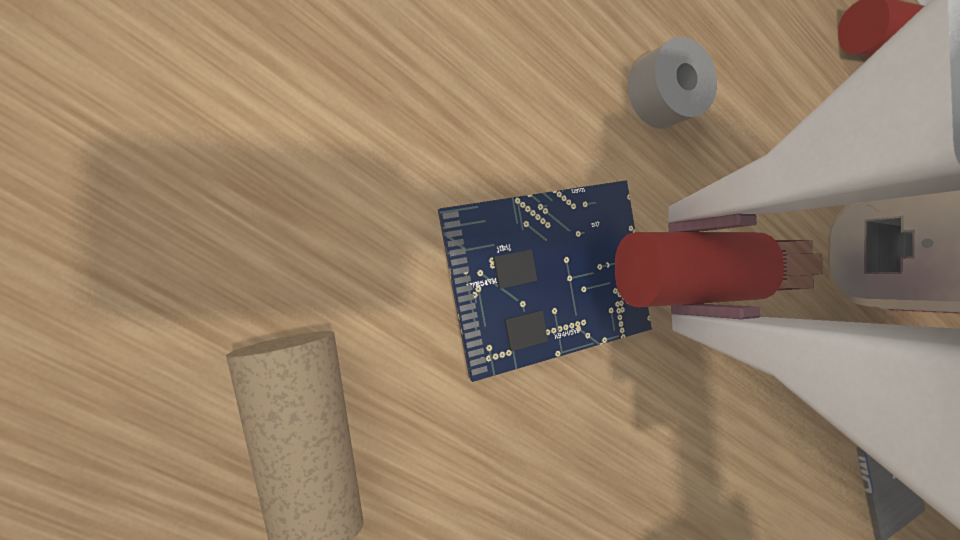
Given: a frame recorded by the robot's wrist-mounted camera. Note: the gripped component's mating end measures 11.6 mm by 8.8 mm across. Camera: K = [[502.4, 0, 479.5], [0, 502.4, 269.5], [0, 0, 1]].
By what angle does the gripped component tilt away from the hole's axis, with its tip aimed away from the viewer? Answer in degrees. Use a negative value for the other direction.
1

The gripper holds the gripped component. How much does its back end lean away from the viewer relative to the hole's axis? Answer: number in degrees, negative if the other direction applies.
-1

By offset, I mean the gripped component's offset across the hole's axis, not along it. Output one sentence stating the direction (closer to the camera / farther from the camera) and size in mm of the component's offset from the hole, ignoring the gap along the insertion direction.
The component is 12 mm farther from the camera.

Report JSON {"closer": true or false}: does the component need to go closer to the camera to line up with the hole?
{"closer": true}

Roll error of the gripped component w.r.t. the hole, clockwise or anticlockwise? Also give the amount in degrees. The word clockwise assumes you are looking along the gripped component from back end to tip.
0°

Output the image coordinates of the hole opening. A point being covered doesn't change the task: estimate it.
(883, 245)

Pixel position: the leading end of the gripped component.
(800, 264)

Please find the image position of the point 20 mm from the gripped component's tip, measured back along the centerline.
(741, 266)

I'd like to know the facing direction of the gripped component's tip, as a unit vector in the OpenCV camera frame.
[0.93, -0.03, 0.38]

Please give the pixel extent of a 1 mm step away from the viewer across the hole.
4.8

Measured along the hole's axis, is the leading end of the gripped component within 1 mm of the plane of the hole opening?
no

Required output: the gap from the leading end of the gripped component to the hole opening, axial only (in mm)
10

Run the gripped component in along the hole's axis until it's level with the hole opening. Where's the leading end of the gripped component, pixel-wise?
(826, 266)

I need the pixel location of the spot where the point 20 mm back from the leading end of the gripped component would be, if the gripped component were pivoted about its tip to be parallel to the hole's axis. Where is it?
(740, 259)
